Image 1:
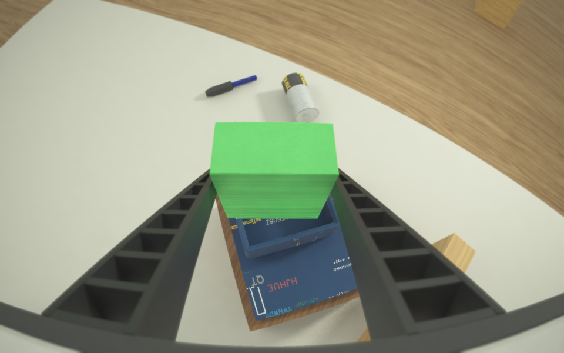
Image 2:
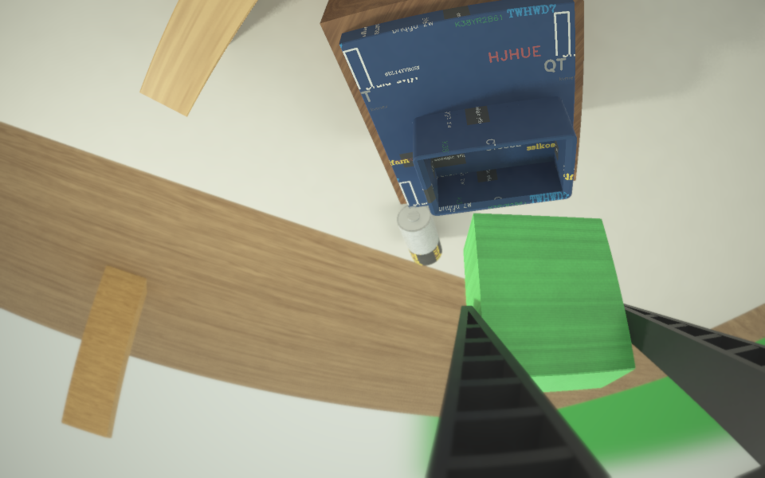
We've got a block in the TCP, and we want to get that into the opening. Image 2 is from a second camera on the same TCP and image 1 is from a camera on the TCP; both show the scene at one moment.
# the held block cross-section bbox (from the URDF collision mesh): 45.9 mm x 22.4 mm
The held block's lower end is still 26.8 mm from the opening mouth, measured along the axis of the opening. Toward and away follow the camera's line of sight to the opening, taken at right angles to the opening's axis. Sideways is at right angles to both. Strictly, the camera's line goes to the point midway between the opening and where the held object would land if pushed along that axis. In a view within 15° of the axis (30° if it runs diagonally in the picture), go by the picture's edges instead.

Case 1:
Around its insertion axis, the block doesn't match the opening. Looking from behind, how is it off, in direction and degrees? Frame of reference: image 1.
Clockwise by 16.0°
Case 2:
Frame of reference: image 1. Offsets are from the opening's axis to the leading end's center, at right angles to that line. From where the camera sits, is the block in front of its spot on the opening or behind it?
in front
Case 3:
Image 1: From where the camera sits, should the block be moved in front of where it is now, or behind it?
behind
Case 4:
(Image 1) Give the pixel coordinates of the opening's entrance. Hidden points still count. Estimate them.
(285, 210)
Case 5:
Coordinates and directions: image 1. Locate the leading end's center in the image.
(272, 198)
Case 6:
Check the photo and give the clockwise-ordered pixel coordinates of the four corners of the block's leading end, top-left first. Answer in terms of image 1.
(230, 178), (314, 179), (317, 218), (227, 218)
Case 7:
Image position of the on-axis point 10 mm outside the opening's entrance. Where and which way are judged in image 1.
(286, 205)
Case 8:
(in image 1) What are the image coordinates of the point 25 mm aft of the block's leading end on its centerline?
(273, 178)
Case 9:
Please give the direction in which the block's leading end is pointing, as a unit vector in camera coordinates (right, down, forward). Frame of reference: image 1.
[-0.04, 0.42, 0.91]
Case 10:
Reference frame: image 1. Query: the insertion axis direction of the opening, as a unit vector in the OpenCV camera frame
[-0.04, 0.42, 0.91]
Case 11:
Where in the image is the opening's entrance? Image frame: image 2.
(498, 179)
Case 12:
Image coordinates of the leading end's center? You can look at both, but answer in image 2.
(531, 234)
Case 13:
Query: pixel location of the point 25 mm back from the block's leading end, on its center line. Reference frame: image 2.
(542, 299)
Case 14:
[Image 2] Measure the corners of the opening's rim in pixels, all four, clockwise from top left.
(423, 163), (567, 143), (563, 194), (438, 211)
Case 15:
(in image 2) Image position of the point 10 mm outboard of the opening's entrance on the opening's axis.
(502, 199)
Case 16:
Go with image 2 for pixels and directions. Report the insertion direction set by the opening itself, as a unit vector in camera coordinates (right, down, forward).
[0.05, -0.84, 0.54]
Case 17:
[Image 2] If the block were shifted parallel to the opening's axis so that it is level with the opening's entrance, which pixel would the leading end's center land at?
(520, 176)
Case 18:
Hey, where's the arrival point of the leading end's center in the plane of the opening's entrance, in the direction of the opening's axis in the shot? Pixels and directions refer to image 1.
(272, 214)
